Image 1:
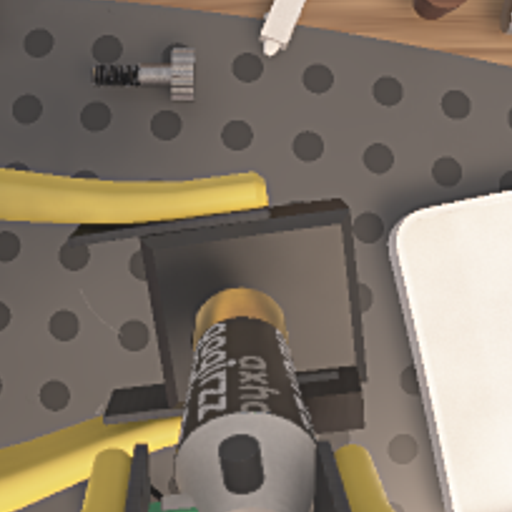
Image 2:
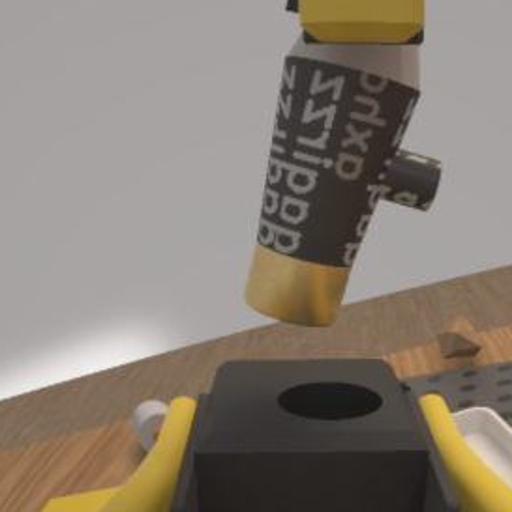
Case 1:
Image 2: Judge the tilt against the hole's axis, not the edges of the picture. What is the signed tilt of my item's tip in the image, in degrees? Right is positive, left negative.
-15°

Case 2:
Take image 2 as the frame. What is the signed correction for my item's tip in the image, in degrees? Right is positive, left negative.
15°

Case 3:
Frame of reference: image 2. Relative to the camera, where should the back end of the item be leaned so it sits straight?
Away from the camera

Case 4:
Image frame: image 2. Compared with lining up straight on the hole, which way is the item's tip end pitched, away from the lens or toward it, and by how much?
Away from the lens, 2°

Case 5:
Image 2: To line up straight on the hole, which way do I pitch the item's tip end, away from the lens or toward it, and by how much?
Toward the lens, 2°

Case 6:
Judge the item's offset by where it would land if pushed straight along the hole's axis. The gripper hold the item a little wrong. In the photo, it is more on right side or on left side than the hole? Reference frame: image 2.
Left side

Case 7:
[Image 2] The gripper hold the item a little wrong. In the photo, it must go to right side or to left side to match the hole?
Right side

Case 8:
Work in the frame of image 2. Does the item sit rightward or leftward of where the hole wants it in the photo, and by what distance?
Leftward, 7 mm
